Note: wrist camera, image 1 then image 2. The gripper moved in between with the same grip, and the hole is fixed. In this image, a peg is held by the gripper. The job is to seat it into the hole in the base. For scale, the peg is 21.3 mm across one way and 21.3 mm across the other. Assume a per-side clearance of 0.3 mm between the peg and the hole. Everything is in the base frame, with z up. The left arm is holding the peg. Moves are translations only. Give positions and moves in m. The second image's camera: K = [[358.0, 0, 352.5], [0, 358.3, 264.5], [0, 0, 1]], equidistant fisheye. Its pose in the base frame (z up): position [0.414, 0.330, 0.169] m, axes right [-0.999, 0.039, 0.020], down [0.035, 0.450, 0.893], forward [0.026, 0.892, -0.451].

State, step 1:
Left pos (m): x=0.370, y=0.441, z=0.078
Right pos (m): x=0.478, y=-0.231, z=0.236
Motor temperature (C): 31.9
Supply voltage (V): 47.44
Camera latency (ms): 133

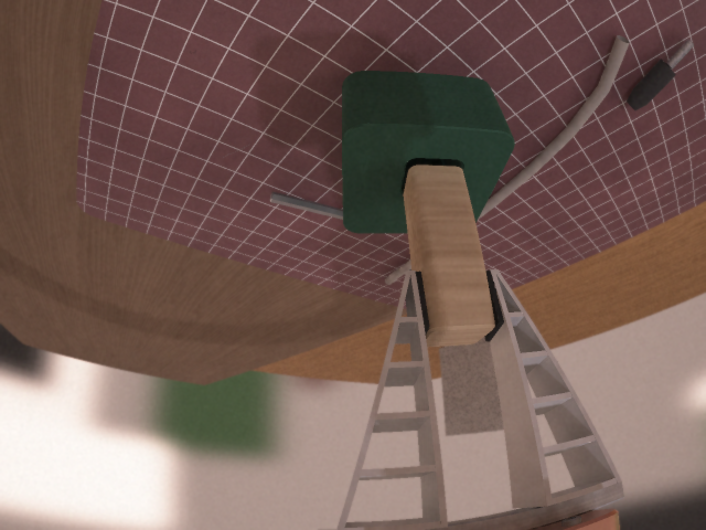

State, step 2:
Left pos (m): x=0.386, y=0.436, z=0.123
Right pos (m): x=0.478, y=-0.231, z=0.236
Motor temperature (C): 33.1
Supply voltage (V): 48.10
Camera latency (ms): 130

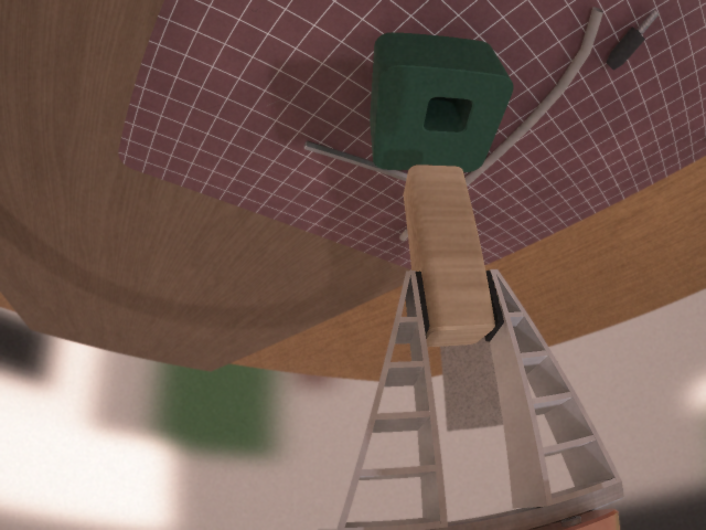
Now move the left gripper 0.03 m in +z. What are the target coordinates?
x=0.386, y=0.436, z=0.153
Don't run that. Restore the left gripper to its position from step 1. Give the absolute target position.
x=0.370, y=0.441, z=0.078
